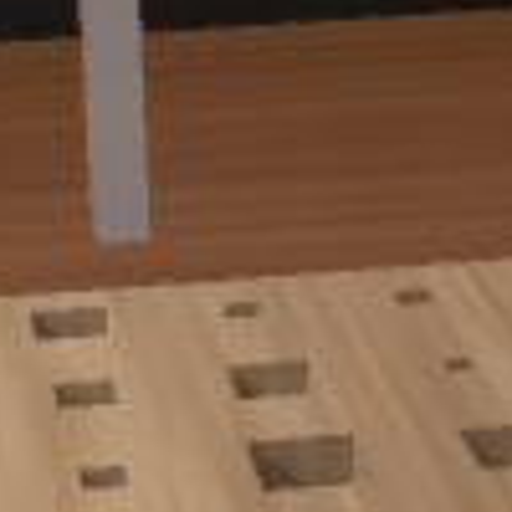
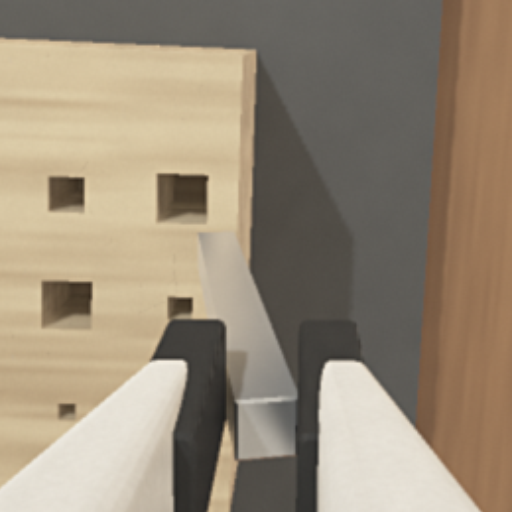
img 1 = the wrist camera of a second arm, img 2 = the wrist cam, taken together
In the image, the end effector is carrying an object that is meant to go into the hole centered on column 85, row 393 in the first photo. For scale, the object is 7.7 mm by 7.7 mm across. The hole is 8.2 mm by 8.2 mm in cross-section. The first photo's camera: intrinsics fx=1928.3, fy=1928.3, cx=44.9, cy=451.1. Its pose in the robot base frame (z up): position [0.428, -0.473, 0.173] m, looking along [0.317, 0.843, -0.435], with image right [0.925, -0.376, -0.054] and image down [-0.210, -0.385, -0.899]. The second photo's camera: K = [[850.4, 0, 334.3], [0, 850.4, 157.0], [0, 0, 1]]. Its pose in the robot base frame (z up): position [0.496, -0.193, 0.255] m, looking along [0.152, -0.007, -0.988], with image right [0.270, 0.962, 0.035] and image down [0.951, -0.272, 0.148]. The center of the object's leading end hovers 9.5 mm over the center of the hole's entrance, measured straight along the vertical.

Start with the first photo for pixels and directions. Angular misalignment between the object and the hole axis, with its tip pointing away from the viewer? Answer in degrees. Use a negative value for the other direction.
-10
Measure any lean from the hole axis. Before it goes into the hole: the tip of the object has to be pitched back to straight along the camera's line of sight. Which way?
Away from the lens
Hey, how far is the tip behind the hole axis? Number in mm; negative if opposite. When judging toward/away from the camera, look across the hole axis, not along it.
34.9
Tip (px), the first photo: (121, 237)
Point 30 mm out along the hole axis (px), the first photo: (74, 179)
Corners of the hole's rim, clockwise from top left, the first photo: (53, 383), (112, 379), (118, 403), (57, 408)
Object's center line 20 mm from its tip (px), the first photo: (113, 101)
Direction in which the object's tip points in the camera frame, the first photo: [0.06, 0.96, 0.27]
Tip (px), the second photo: (215, 249)
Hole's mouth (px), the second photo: (66, 194)
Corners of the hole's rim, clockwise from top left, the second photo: (47, 175), (85, 177), (85, 213), (47, 212)
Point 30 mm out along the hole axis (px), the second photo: (22, 225)
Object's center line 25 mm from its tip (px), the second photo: (225, 284)
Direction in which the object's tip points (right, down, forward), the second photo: [-0.21, -0.16, 0.97]
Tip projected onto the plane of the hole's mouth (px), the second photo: (220, 238)
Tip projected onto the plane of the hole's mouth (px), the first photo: (123, 297)
